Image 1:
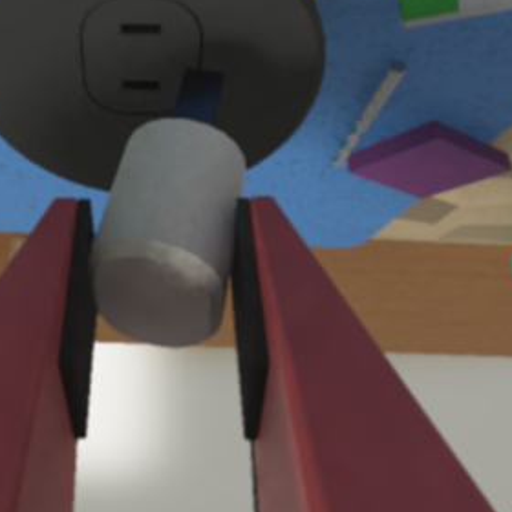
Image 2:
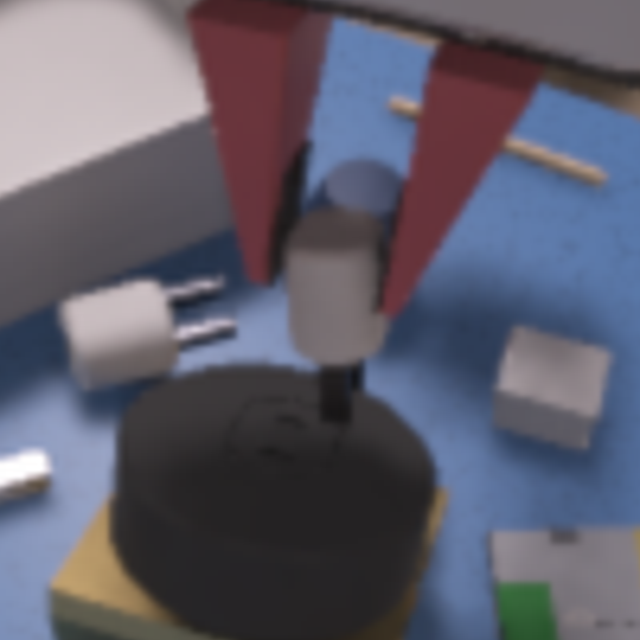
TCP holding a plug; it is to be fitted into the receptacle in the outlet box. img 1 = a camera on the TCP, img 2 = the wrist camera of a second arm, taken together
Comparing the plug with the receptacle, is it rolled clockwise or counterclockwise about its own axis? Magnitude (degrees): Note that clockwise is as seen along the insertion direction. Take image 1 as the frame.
Counterclockwise, 2°

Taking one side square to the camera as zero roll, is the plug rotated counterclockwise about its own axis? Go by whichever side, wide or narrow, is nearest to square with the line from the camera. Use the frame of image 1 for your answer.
Yes

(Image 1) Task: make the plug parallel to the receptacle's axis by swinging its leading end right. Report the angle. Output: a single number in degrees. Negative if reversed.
-12

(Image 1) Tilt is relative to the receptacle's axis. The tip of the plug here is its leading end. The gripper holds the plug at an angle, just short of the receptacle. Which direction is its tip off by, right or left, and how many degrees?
Right, 12 degrees
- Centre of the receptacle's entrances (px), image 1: (141, 59)
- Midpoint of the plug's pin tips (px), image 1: (204, 100)
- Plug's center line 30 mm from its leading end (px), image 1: (167, 244)
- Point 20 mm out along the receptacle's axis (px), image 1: (138, 135)
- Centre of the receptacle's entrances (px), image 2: (284, 435)
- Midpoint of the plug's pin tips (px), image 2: (343, 405)
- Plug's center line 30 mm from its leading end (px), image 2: (336, 274)
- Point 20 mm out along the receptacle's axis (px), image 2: (299, 354)
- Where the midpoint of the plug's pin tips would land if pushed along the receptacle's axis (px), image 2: (334, 449)
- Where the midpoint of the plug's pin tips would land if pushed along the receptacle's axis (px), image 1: (201, 60)
